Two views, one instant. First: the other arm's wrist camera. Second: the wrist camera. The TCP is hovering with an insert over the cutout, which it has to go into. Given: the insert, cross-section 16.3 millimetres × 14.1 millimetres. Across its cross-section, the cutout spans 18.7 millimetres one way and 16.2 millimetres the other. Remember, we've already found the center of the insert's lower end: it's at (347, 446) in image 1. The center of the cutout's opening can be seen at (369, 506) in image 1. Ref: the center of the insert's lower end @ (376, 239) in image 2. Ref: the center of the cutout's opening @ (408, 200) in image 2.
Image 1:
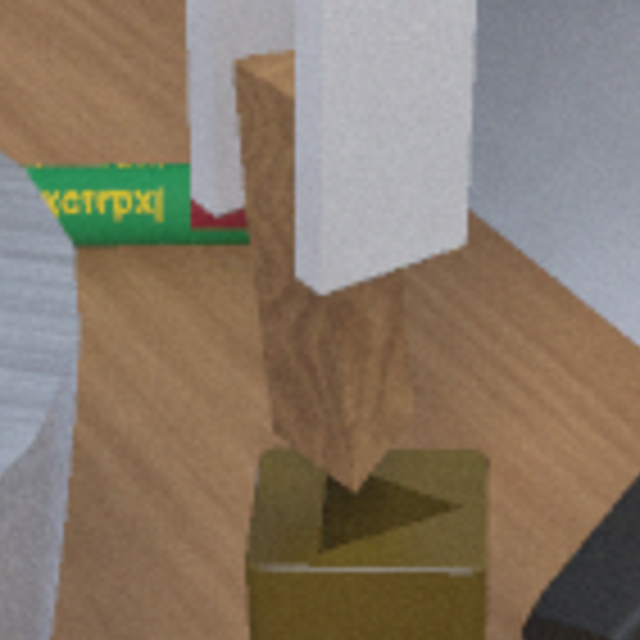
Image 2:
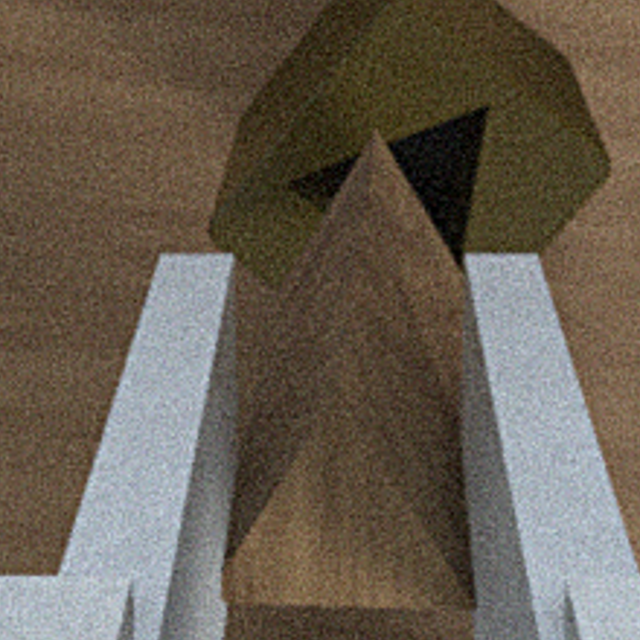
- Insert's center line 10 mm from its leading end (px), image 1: (339, 372)
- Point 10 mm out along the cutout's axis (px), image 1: (368, 433)
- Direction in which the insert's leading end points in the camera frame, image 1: [0.09, 0.78, 0.62]
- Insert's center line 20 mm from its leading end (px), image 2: (363, 343)
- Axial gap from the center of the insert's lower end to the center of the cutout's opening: 7 mm
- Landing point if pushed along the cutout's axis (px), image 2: (376, 212)
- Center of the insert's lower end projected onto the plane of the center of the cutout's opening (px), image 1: (348, 498)

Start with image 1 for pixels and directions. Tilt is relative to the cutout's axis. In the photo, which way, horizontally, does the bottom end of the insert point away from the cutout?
Right

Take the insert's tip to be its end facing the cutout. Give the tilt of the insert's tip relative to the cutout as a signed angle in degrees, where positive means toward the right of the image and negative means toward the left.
+4°

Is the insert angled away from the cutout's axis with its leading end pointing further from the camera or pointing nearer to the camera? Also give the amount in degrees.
0°

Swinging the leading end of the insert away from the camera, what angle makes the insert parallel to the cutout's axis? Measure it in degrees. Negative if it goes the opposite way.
0

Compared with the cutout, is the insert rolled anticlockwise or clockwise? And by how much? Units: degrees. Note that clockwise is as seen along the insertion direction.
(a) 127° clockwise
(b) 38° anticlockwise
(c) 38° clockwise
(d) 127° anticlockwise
b

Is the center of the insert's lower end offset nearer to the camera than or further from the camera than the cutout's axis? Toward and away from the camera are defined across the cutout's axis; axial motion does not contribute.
Further

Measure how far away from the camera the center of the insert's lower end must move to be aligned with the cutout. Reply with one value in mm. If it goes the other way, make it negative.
-2

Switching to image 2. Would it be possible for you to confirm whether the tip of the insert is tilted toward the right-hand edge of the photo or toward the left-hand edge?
It is tilted toward the right-hand edge.
